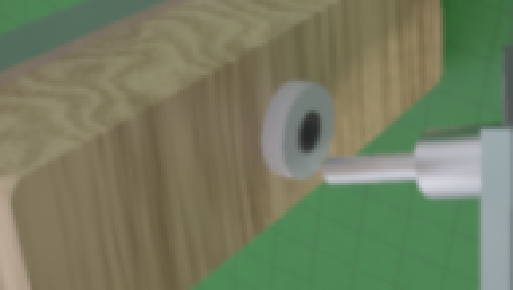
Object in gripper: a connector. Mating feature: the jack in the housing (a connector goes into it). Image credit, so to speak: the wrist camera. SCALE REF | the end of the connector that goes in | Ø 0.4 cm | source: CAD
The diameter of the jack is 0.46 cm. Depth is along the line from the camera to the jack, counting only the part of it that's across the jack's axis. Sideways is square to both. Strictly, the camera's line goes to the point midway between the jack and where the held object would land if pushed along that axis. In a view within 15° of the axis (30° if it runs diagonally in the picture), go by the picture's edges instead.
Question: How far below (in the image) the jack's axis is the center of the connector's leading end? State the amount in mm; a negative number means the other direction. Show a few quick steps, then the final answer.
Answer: Tip at [328, 170], jack at [309, 132]
Gap along the axis ≈ 4.0 mm
Pushed straight in, it lands at [305, 165]
Its miss has a component of 33.3 px down in the image
Scale that way ≈ 6.49 px/mm
Offset = 33.3 / 6.49 = 5.1 mm
Answer: 5.1
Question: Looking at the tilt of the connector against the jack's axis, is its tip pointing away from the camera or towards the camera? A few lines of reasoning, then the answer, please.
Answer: If it were straight, the connector would be seen about 62° from end-on
It's seen about 55° from end-on
Its back end leans 62 - 55 = 7° towards the camera, so its tip points away from the camera
Answer: away
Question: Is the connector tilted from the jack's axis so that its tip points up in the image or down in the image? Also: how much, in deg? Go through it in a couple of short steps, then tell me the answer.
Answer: Tip at [328, 170]
20 mm back along its center line: [445, 163]
If it were straight, that would be at [451, 198]
The difference has a component of 32.8 px up in the image
At about 6.99 px/mm, that's 32.8 / 6.99 = 4.7 mm
Its back end leans asin(4.7 / 20) = 14° that way, so its tip points down in the image
Answer: down, 14 degrees
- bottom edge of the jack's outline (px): [306, 146]
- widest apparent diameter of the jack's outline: 29 px
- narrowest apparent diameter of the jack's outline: 15 px
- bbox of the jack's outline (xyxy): [301, 117, 317, 146]
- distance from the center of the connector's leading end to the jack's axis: 5.2 mm
